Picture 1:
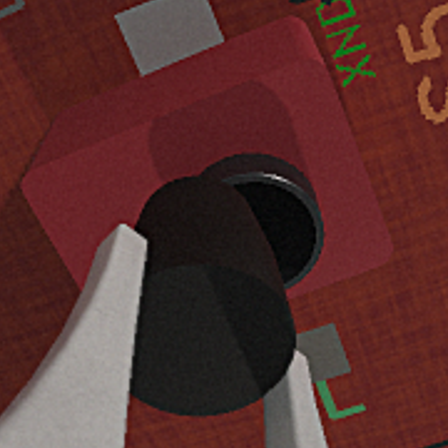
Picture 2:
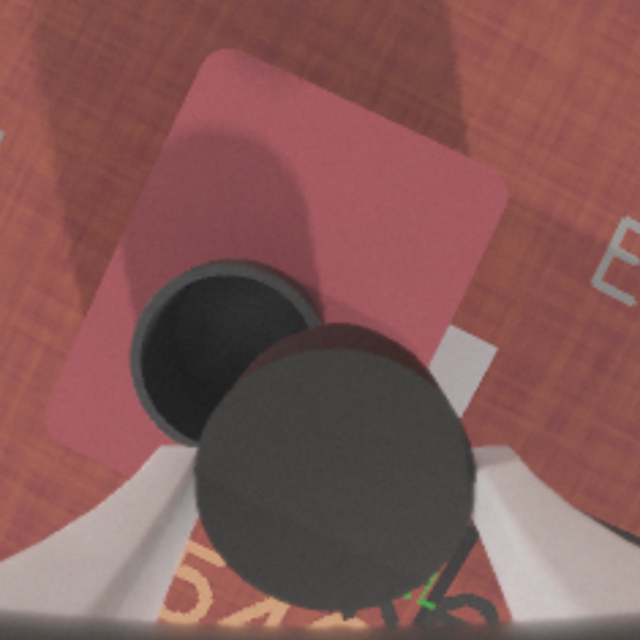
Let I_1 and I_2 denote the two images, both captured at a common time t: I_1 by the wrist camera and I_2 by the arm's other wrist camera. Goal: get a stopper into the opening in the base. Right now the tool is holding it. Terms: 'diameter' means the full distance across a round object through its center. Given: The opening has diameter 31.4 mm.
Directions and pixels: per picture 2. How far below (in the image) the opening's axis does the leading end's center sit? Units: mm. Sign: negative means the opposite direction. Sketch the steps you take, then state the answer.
Leading end at (339, 400), opening at (227, 363)
Gap along the axis ≈ 20.0 mm
Pushed straight in, it lands at (339, 375)
Its miss has a component of 11.5 px down in the image
Scale that way ≈ 5.57 px/mm
Offset = 11.5 / 5.57 = 2.1 mm
Answer: 2.1

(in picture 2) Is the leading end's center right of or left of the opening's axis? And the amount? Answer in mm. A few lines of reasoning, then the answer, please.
Leading end at (339, 400), opening at (227, 363)
Gap along the axis ≈ 20.0 mm
Pushed straight in, it lands at (339, 375)
Its miss has a component of 111.4 px right
Scale that way ≈ 5.71 px/mm
Offset = 111.4 / 5.71 = 19.5 mm
Answer: 19.5 mm right
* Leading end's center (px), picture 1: (196, 228)
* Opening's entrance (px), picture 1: (252, 239)
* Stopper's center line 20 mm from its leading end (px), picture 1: (198, 278)
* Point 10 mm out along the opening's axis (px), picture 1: (254, 261)
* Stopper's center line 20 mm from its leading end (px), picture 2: (337, 435)
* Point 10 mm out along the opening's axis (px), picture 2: (221, 374)
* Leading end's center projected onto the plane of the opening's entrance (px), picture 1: (198, 186)

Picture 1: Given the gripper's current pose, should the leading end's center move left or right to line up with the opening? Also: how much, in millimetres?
12.7 mm right

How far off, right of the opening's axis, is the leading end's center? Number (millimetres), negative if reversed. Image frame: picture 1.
-12.7
